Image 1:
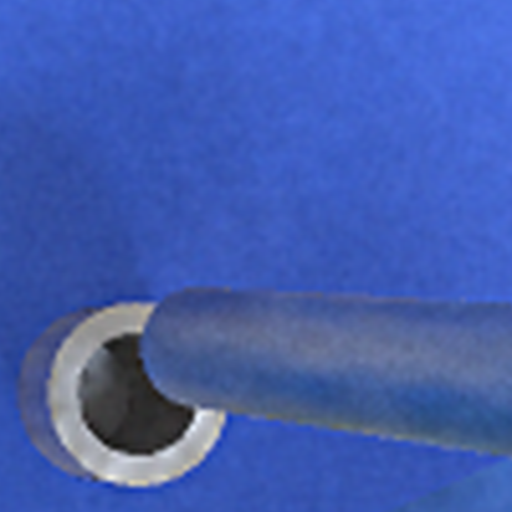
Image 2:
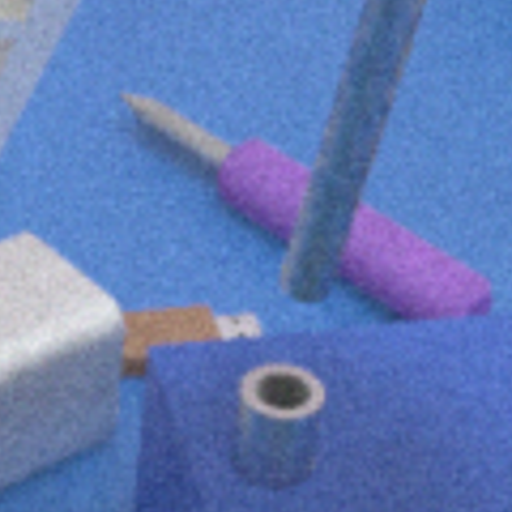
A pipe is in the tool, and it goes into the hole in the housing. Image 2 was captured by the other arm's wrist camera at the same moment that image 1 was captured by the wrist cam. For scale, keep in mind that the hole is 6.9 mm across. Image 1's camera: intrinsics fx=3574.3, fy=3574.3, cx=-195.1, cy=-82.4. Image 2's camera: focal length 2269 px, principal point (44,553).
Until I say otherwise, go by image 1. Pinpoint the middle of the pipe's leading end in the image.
(198,346)
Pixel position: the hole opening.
(138,394)
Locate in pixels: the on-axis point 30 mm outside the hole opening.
(250,396)
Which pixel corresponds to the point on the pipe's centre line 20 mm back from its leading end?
(335,361)
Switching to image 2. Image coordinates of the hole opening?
(282,391)
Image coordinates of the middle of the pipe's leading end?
(304,285)
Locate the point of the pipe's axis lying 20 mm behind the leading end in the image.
(347,151)
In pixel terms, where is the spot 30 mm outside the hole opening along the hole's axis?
(312,186)
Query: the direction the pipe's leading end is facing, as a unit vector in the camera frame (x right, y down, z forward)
[-0.15, 0.66, 0.74]
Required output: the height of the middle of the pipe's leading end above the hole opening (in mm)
14.3 mm
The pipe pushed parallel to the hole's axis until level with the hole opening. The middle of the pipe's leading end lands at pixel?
(290,379)
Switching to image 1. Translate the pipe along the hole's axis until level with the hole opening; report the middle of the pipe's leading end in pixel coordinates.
(148,349)
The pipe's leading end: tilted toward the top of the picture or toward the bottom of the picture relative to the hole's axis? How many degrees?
up, 2°
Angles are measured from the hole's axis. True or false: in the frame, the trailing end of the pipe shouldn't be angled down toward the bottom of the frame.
True
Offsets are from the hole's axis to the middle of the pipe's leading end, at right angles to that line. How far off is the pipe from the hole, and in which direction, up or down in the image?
2.5 mm up
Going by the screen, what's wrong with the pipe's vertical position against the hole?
It's high
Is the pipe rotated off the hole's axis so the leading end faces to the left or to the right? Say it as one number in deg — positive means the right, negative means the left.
-7
